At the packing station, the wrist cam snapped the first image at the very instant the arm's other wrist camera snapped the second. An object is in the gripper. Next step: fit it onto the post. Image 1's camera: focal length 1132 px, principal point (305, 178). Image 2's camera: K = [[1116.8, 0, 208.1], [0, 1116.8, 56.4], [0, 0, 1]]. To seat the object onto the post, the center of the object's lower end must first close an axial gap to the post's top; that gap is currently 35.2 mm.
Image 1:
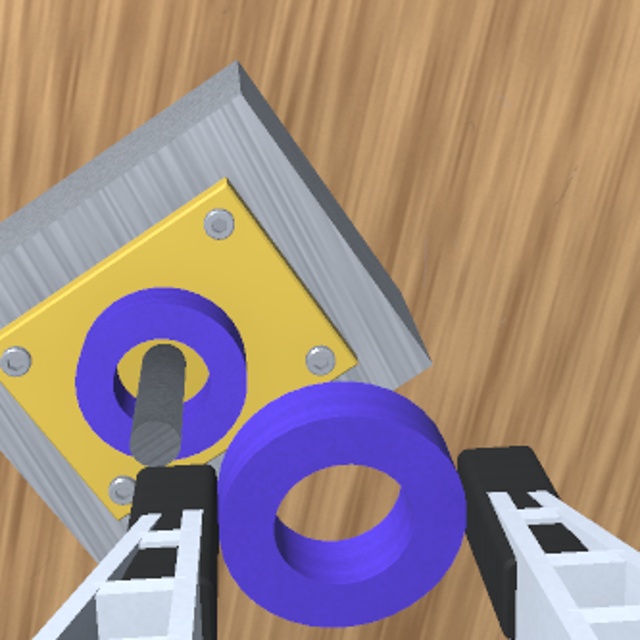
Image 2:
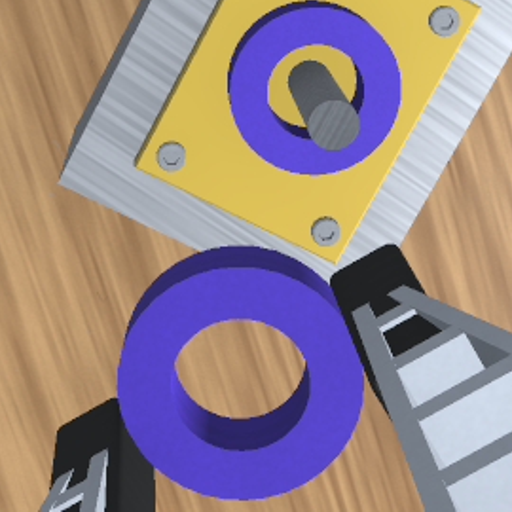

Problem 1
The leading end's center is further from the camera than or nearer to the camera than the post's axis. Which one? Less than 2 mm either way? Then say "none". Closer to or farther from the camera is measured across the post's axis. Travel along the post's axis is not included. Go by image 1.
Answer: nearer
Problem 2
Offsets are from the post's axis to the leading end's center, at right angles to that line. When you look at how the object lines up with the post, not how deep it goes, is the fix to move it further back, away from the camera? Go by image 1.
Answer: Yes
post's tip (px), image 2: (333, 125)
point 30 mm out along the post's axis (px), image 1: (143, 548)
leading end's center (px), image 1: (335, 484)
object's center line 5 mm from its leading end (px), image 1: (340, 507)
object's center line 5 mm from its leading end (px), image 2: (240, 372)
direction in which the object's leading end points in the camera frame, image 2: [0.02, -0.15, 0.99]
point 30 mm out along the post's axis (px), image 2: (365, 182)
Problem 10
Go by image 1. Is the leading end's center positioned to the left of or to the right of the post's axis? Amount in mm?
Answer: 26.4 mm right
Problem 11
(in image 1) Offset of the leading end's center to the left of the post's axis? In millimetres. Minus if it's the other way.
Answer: -26.4
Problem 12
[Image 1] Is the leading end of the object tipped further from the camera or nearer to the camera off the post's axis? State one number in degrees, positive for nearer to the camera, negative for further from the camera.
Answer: 4
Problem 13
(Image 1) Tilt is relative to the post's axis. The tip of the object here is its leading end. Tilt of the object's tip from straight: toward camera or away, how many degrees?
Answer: Toward, 4°
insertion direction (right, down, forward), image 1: [-0.08, -0.26, 0.96]
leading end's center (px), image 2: (239, 356)
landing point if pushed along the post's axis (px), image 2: (226, 259)
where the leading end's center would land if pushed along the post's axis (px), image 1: (313, 373)
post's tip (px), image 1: (155, 444)
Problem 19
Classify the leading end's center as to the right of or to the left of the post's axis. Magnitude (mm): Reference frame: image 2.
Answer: 23.3 mm left
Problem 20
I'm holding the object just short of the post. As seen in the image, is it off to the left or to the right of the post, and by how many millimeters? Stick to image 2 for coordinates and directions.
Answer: To the left, 23.3 mm
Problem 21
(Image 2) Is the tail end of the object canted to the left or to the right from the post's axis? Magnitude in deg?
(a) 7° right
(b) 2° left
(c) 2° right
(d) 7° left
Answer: b
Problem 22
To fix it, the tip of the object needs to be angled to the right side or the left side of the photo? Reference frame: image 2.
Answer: It needs to be angled to the left side.
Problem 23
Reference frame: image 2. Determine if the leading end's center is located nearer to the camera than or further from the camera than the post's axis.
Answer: further
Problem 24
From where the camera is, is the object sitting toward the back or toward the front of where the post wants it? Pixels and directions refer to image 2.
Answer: back
